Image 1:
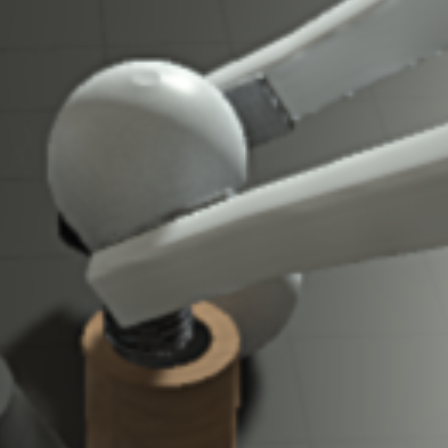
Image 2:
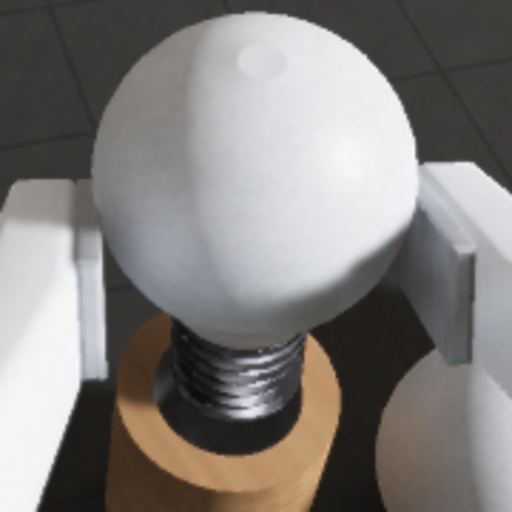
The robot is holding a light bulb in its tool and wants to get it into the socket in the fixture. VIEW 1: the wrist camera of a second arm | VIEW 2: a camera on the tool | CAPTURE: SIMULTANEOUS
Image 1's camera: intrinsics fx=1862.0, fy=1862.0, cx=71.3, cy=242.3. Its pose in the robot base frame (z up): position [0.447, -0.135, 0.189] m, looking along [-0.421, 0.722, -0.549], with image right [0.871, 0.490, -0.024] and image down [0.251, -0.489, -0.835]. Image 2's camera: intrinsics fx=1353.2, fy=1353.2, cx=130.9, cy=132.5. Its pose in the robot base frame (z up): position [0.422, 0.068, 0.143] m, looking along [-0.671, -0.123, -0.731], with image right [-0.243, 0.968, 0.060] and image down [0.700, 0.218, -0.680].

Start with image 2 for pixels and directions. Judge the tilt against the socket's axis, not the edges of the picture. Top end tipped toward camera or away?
toward

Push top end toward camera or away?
away

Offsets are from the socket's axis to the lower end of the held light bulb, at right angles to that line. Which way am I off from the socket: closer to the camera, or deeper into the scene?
Deeper into the scene.

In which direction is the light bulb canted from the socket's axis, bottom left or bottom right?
Right

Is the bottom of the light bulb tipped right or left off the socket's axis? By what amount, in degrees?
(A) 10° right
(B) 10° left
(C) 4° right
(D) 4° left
C
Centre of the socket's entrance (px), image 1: x=161, y=338
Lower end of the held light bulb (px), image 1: x=147, y=329
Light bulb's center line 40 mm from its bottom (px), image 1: x=146, y=106
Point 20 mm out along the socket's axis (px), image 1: x=161, y=226
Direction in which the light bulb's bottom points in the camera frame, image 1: [0.03, 0.79, 0.61]
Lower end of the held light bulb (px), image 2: x=235, y=366
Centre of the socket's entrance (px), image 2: x=228, y=388
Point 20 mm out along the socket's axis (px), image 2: x=252, y=271
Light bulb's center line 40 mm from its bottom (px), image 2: x=259, y=102
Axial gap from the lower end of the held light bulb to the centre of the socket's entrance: 0.6 mm
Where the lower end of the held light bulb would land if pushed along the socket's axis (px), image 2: x=235, y=369
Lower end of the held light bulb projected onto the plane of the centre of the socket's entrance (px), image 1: x=147, y=332

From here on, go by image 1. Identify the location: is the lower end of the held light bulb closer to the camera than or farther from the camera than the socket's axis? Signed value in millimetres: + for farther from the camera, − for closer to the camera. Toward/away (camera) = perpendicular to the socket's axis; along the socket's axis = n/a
+1.4

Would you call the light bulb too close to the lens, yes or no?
No
